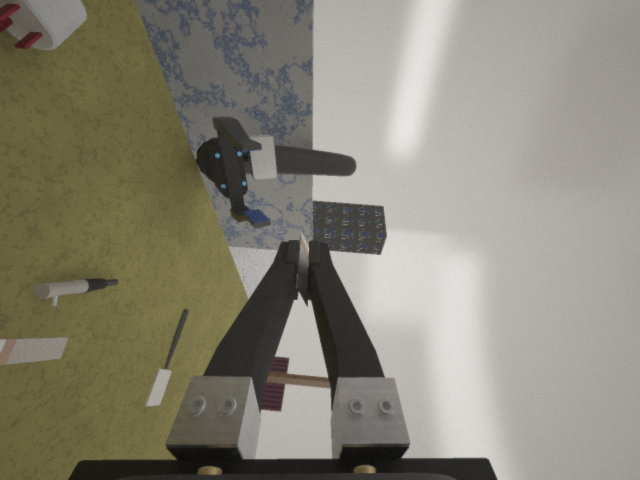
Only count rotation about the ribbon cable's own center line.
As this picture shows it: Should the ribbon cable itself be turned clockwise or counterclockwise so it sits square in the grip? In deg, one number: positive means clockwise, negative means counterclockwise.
21

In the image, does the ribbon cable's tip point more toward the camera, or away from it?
Away
